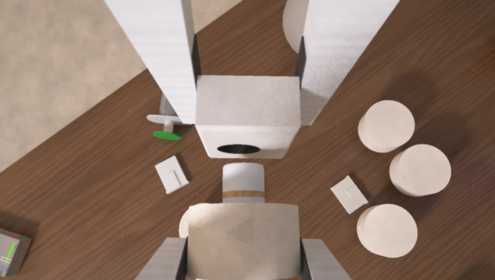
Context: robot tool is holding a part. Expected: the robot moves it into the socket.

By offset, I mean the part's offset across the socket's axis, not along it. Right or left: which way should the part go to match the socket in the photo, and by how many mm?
Left, 1.9 mm
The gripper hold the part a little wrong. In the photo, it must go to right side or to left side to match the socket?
Left side
